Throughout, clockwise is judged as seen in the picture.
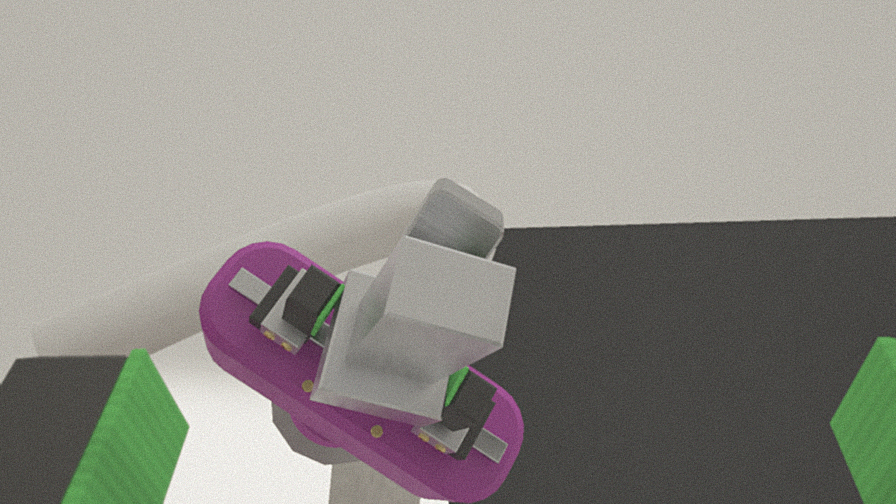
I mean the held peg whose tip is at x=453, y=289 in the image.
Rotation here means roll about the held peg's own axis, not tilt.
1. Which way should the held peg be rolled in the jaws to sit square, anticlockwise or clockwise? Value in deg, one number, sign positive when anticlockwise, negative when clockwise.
-19

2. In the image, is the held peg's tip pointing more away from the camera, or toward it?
Toward
